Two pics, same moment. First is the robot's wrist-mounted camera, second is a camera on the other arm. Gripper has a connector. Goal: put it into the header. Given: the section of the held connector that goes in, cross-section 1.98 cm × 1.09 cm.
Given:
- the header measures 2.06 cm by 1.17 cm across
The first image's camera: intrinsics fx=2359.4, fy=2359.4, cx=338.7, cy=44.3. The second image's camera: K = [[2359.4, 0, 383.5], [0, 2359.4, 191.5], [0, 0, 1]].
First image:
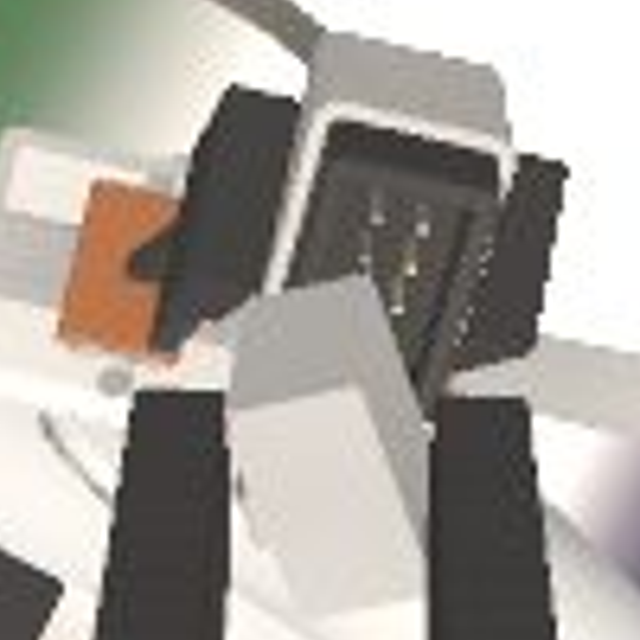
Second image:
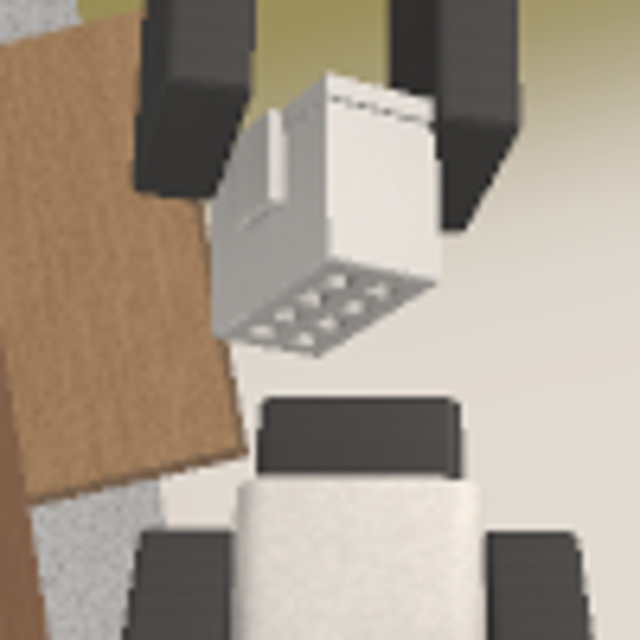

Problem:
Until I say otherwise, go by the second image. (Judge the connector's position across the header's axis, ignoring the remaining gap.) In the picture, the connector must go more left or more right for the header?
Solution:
More right
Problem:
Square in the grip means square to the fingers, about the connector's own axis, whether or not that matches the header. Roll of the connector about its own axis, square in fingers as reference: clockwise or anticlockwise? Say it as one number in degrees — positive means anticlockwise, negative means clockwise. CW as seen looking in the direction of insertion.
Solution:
+18.4
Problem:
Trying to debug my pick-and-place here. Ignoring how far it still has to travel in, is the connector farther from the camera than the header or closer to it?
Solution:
Closer
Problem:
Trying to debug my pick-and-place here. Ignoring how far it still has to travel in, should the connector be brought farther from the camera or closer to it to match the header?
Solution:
Farther
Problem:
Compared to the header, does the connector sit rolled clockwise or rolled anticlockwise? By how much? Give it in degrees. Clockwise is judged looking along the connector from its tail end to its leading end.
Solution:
31.3° anticlockwise
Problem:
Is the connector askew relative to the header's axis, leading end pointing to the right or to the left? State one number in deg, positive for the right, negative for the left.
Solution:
+1.9
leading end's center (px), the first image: (342, 378)
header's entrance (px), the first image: (382, 293)
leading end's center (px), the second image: (323, 311)
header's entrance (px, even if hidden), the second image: (359, 461)
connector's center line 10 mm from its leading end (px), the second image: (322, 204)
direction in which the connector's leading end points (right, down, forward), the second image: [0.03, 0.91, -0.42]
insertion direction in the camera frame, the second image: [0.00, 0.86, -0.52]
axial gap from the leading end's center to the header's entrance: 13.2 mm
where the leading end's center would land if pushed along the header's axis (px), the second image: (321, 453)
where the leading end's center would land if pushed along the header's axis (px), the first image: (343, 300)
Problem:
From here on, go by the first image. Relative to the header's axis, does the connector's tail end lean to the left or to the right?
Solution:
left
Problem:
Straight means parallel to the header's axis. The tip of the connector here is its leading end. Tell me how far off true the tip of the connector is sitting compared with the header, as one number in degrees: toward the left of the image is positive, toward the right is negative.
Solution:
-3.3°
